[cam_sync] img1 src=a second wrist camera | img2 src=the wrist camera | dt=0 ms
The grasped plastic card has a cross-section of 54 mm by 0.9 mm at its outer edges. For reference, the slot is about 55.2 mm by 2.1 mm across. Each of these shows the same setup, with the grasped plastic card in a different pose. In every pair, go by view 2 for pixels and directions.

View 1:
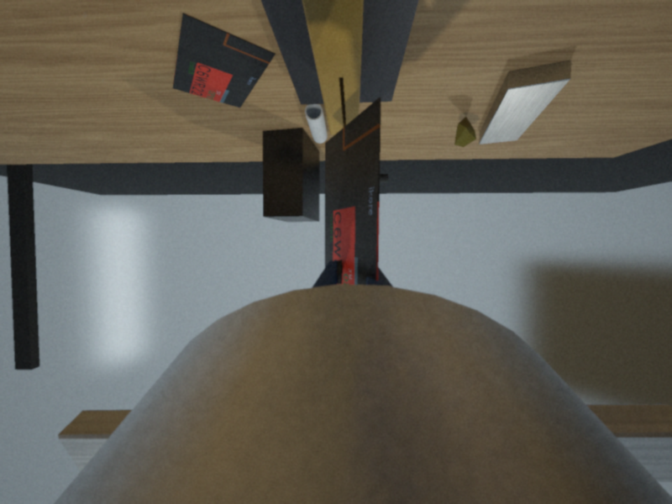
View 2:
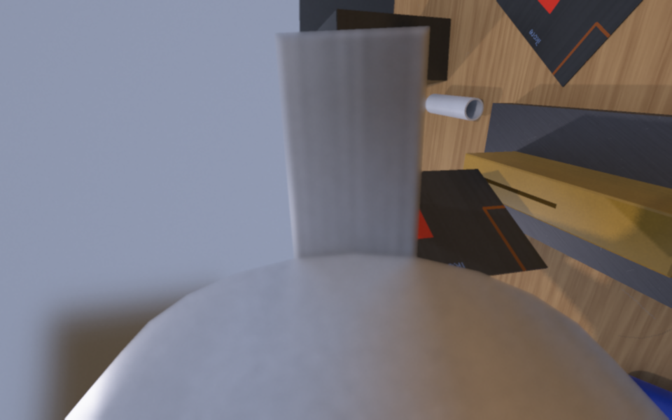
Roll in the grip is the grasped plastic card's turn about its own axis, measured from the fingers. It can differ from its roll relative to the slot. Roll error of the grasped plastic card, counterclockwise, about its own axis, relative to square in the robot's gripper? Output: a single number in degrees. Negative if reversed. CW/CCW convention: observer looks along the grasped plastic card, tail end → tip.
-29
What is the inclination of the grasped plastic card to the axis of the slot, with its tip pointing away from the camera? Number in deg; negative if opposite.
-1
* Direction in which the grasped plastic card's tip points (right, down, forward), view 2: [0.96, -0.07, 0.25]

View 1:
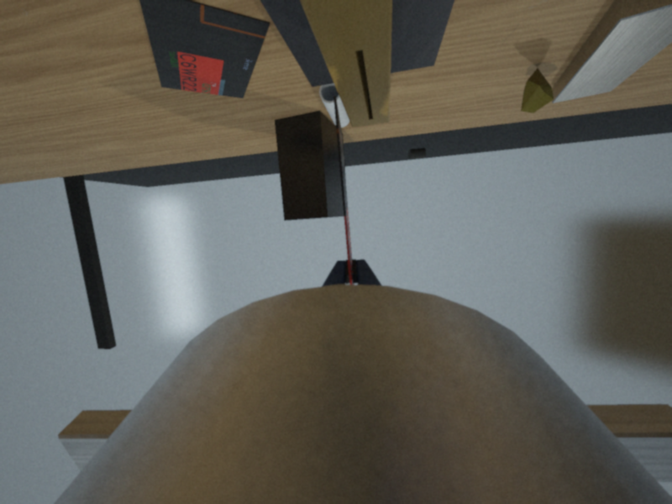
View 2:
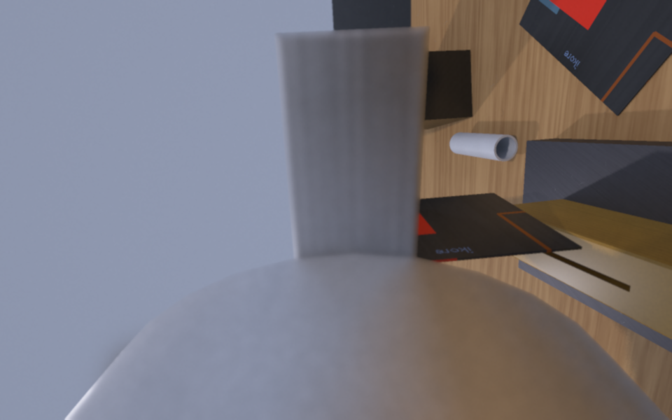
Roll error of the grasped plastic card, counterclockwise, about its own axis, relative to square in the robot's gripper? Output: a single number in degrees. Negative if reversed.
0
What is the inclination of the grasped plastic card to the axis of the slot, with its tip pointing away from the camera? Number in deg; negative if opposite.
-6
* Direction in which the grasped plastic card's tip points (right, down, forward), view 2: [1.00, -0.08, 0.05]

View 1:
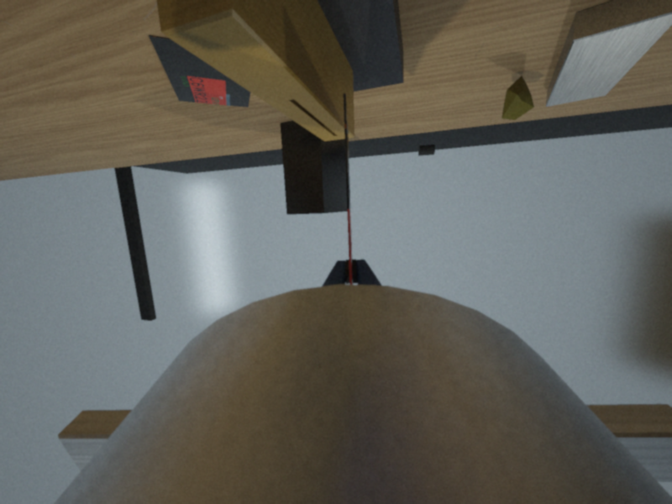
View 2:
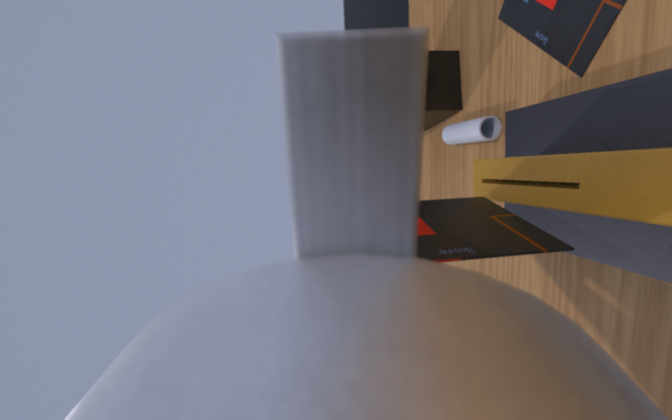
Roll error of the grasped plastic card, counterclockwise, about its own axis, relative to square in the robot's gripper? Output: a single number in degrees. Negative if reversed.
0
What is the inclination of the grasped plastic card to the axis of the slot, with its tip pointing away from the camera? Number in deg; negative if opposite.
0
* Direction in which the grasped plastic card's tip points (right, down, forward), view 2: [0.99, -0.07, 0.14]

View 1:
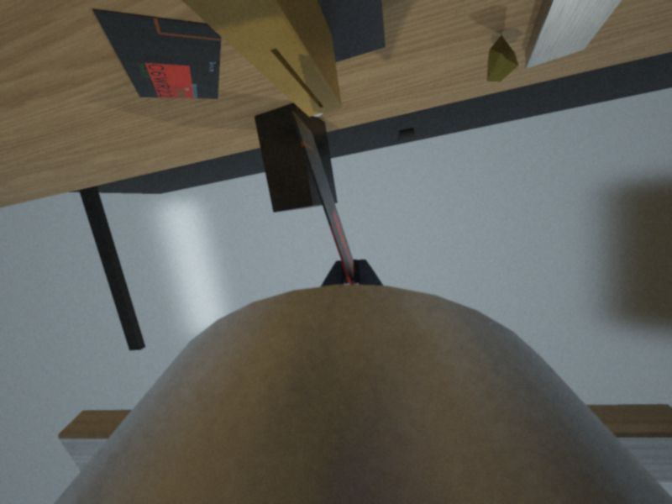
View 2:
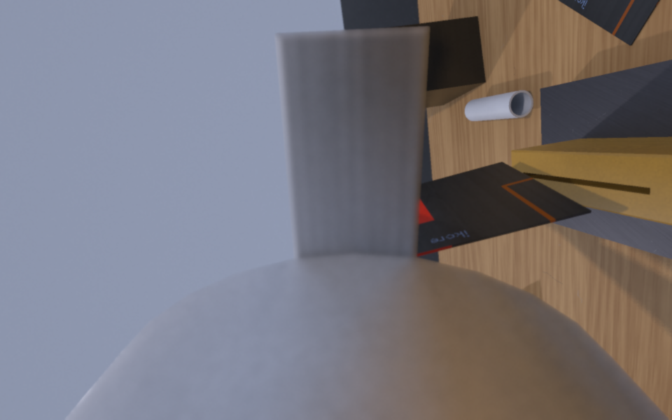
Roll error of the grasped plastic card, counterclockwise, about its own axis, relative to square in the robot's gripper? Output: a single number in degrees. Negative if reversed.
-2
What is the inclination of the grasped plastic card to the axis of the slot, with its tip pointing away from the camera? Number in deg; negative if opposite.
-11
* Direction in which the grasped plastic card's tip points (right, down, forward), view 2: [0.96, -0.26, -0.09]

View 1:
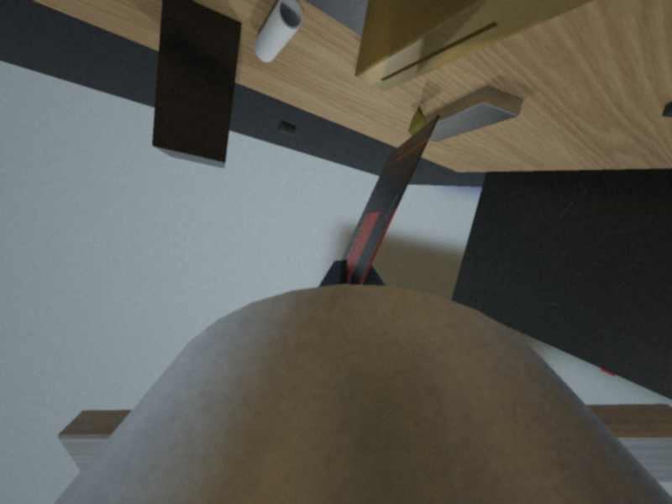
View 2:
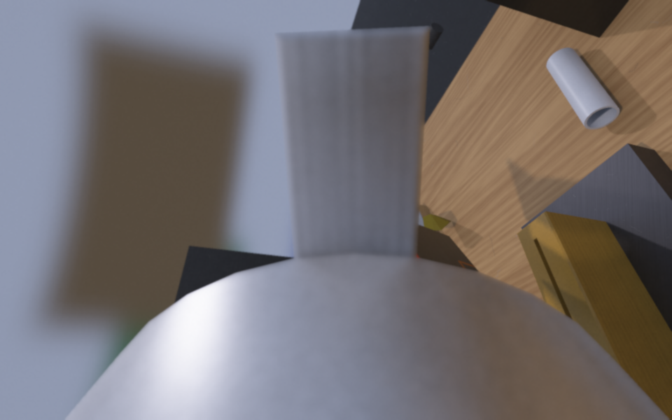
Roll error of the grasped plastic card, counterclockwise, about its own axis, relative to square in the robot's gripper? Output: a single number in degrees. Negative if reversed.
-14
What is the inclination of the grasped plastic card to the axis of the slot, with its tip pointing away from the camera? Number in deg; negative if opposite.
14
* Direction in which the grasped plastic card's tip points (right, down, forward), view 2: [0.85, 0.30, 0.43]
